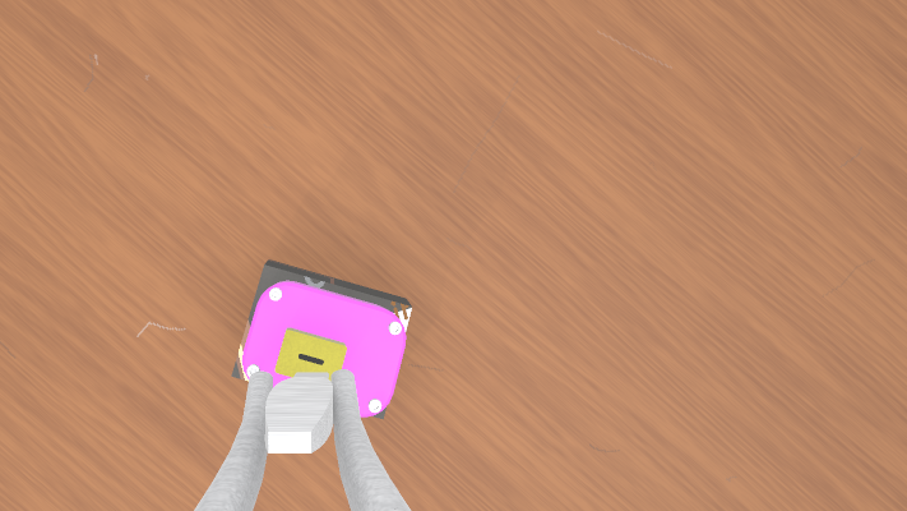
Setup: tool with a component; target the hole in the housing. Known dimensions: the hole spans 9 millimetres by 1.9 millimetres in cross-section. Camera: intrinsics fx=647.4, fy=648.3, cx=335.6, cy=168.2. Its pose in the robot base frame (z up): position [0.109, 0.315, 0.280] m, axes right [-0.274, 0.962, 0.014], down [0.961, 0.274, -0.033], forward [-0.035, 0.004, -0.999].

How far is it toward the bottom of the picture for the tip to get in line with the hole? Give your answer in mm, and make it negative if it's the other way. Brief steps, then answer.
Tip at (312, 375), hole at (311, 359)
Gap along the axis ≈ 56.0 mm
Pushed straight in, it lands at (310, 347)
Its miss has a component of 11.8 px toward the top of the picture
Scale that way ≈ 3.01 px/mm
Offset = 11.8 / 3.01 = 3.9 mm
So: +3.9
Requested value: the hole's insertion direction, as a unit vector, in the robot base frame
[0.12, 0.00, -0.99]
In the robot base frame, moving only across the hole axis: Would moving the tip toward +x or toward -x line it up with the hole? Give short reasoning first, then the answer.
Move to the right ≈ 0.2 mm, along [-0.27, 0.96, -0.03]
Move toward the bottom of the picture ≈ 3.9 mm, along [0.96, 0.27, 0.11]
x: 0.2 × -0.27 + 3.9 × 0.96 = 3.7 mm
So: +x
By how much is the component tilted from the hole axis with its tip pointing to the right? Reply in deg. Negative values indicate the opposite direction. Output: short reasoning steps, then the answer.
Tip at (312, 375)
50 mm back along its center line: (297, 418)
If it were straight, that would be at (314, 421)
The difference has a component of 16.8 px to the left
At about 5.51 px/mm, that's 16.8 / 5.51 = 3.0 mm
Its back end leans asin(3.0 / 50) = 3° that way, so its tip points to the right
So: +3
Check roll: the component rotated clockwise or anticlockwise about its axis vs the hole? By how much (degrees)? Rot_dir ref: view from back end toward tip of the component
16° anticlockwise
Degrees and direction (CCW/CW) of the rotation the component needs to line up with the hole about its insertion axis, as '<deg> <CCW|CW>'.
16 CW
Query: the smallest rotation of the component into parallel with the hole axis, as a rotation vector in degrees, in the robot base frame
[-4, 0, 0]
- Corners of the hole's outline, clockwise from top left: (299, 353), (324, 360), (322, 365), (297, 358)
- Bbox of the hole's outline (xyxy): [297, 353, 324, 365]
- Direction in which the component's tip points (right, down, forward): [0.01, 0.16, 0.99]
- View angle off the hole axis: 8°
